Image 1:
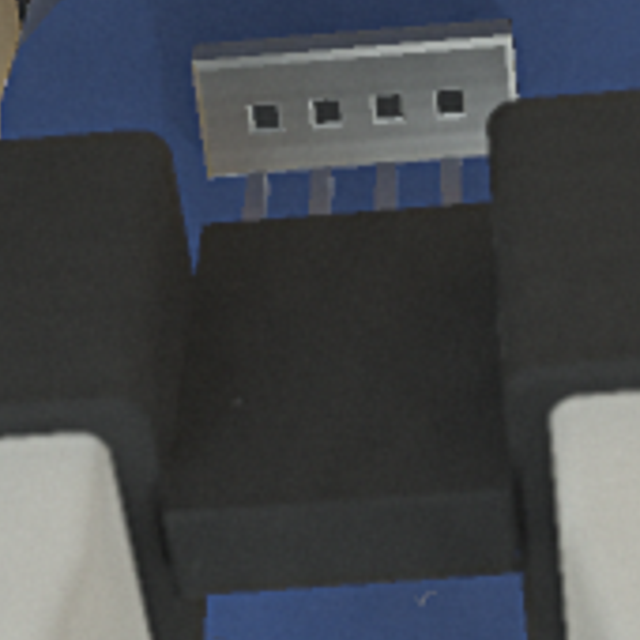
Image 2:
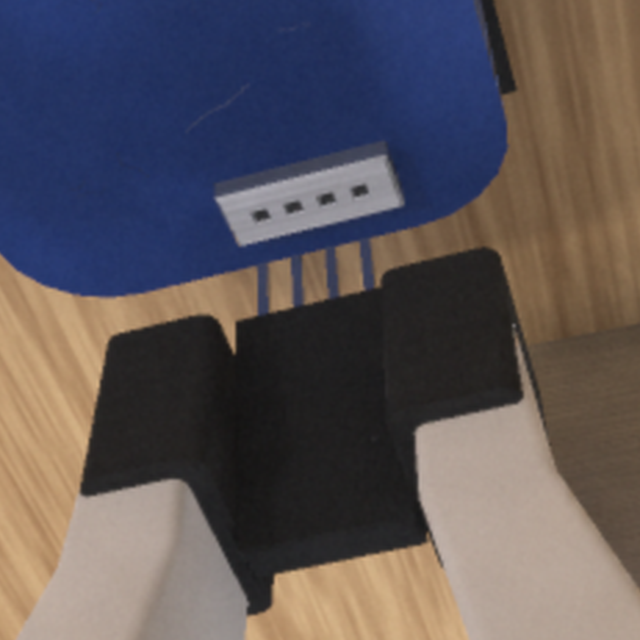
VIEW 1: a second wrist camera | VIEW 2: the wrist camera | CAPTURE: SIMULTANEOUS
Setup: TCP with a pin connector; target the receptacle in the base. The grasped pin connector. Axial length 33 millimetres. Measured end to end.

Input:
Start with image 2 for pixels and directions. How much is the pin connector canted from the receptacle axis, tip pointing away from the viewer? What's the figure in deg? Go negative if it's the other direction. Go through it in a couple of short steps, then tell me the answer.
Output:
Tip at (314, 254)
30 mm back along its center line: (331, 517)
If it were straight, that would be at (331, 517)
The difference has a component of 0.0 px away from the viewer
At about 6.47 px/mm, that's 0.0 / 6.47 = 0.0 mm
Its tail end leans asin(0.0 / 30) = 0° that way
So: 0

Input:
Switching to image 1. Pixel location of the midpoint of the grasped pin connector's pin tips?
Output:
(354, 172)

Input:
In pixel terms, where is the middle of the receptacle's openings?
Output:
(357, 111)

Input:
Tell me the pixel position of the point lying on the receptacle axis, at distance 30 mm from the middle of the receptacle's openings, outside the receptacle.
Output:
(347, 413)

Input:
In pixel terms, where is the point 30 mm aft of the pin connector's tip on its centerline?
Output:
(343, 505)

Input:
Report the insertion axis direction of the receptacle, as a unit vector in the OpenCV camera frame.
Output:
[0.02, -0.43, 0.90]

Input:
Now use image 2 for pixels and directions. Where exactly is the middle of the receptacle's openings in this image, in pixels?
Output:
(310, 204)

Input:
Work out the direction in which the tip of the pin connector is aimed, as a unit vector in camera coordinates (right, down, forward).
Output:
[-0.05, -0.73, 0.69]

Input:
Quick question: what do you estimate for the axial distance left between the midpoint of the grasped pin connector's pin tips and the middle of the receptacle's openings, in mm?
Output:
7.0 mm

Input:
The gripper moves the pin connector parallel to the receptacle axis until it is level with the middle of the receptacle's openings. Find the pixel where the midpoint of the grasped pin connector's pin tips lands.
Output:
(310, 203)

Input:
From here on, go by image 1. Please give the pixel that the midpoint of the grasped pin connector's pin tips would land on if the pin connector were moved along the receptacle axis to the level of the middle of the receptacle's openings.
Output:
(356, 112)
